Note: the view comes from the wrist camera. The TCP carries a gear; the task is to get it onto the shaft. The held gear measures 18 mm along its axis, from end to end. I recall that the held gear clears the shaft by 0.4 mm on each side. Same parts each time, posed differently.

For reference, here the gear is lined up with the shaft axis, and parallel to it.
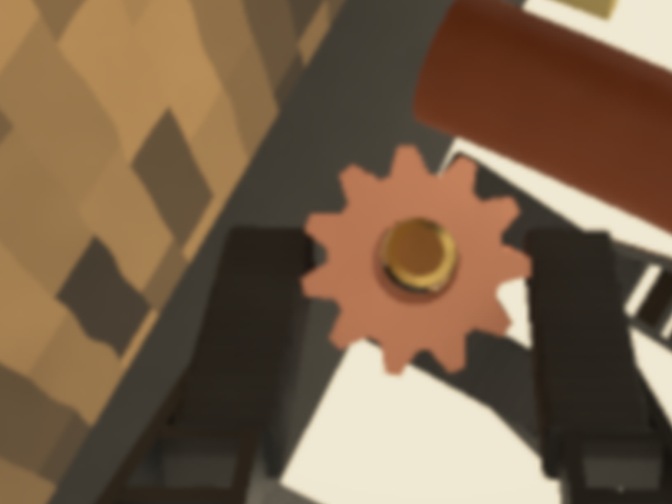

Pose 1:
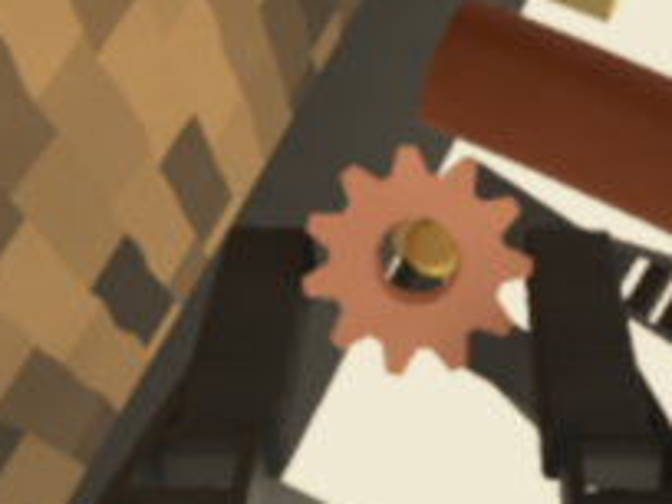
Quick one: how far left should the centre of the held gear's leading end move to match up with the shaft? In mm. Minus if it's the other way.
-1.8
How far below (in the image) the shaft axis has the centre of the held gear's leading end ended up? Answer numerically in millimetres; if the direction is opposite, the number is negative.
0.1

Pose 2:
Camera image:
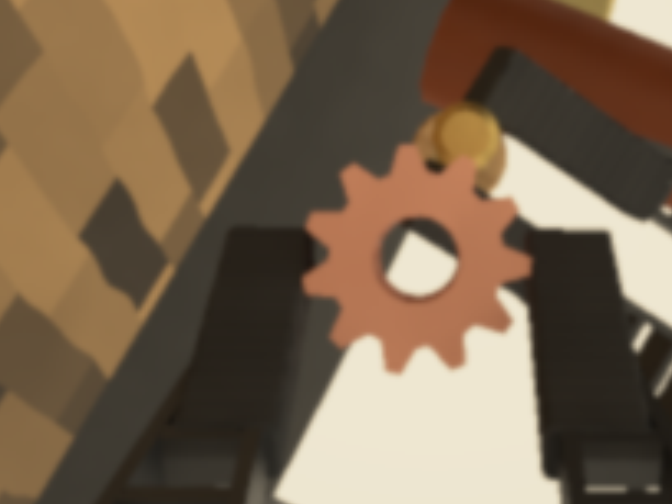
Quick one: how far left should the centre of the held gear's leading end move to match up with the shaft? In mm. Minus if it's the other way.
-6.1
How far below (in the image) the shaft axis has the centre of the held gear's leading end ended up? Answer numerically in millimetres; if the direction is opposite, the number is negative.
15.6

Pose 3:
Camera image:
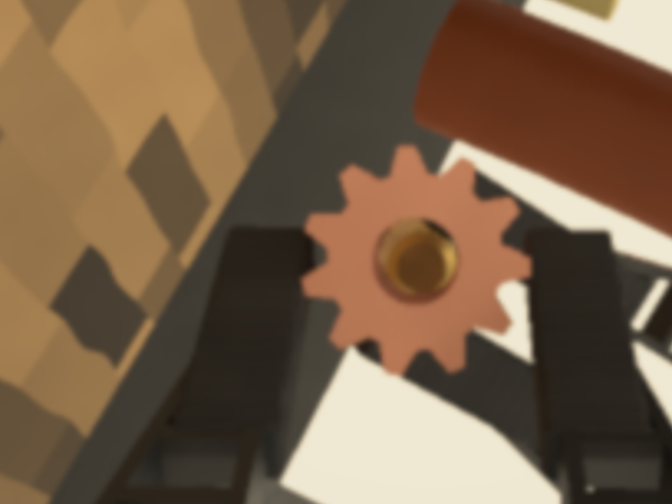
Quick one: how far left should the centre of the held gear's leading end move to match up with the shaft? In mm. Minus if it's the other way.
-0.3
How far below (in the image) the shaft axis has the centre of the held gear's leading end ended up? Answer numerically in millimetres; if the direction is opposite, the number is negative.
-1.8

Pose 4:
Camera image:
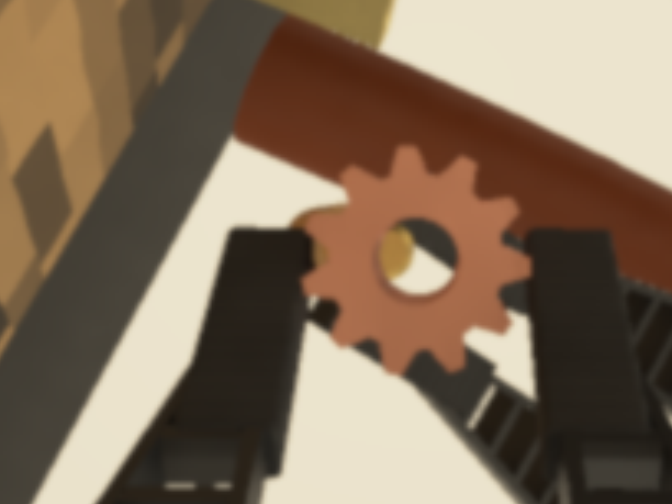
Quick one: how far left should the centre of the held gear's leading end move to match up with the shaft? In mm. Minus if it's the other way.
0.0
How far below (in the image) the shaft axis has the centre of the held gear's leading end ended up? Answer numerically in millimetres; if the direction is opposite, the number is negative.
0.0

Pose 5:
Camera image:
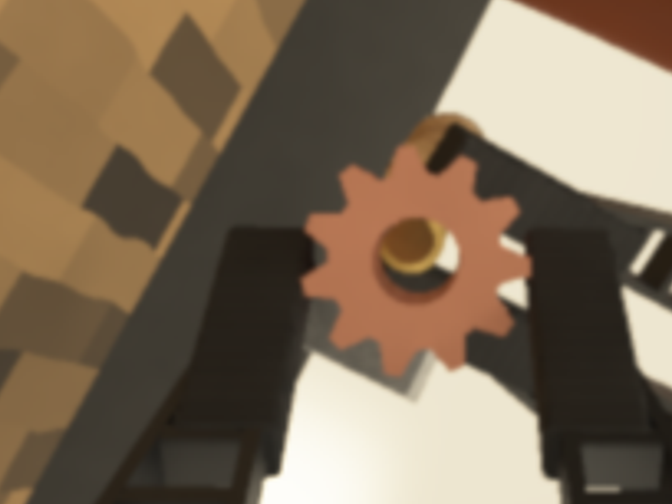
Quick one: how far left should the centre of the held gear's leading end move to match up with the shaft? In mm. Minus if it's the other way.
1.5
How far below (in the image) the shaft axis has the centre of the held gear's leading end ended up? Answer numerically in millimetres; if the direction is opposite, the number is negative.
1.1

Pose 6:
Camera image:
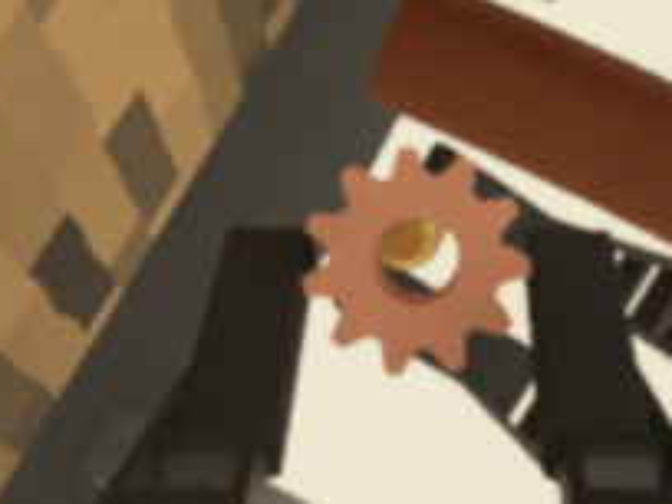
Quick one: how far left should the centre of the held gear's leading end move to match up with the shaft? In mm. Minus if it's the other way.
1.7
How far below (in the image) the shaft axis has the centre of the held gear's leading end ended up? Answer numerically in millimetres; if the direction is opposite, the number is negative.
1.3

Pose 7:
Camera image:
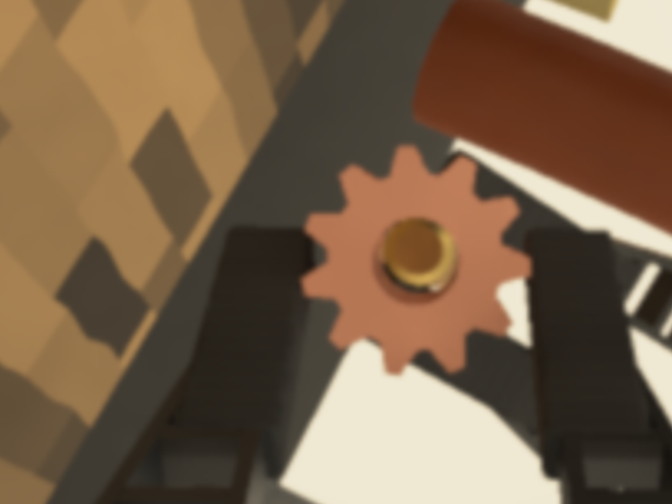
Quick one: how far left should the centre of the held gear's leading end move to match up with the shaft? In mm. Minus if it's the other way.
0.2
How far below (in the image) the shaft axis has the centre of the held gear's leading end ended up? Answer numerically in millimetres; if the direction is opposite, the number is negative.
0.2
